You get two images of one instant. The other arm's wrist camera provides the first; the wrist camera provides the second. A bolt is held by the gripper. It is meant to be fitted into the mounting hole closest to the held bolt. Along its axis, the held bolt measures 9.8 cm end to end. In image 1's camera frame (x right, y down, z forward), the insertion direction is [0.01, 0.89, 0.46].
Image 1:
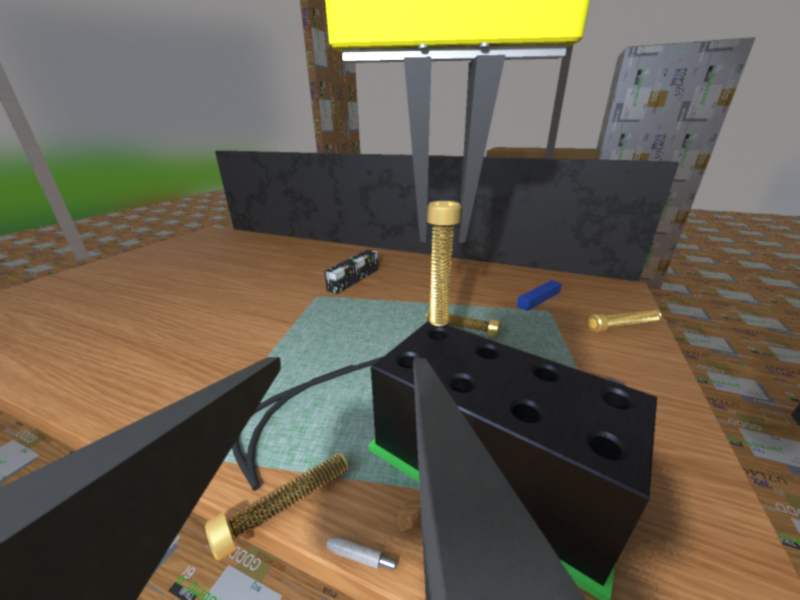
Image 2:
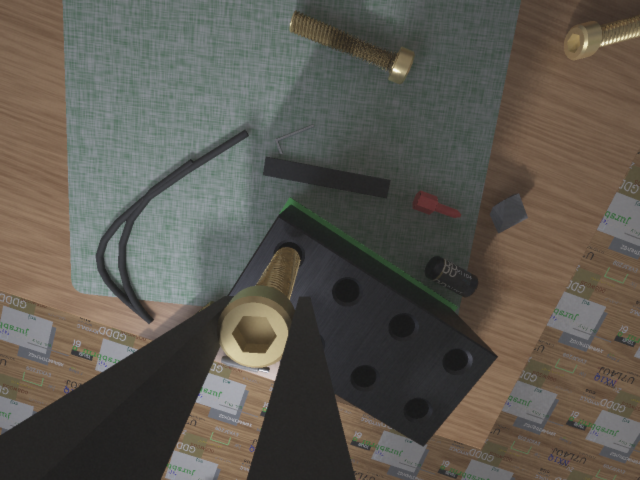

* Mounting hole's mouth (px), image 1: (438, 333)
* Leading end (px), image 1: (438, 321)
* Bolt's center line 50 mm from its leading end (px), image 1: (441, 266)
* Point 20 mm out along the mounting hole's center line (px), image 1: (439, 313)
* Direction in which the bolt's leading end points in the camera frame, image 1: [0.01, 0.89, 0.46]
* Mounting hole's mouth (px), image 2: (289, 255)
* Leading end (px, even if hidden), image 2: (287, 259)
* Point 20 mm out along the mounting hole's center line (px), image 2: (285, 263)
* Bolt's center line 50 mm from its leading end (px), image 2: (275, 286)
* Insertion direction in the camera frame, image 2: [0.01, -0.19, 0.98]
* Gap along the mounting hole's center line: 12.0 mm
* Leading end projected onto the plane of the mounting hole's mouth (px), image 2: (289, 254)
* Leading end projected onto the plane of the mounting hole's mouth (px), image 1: (438, 333)
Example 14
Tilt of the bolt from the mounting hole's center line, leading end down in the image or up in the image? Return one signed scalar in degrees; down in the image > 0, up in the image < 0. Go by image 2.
0
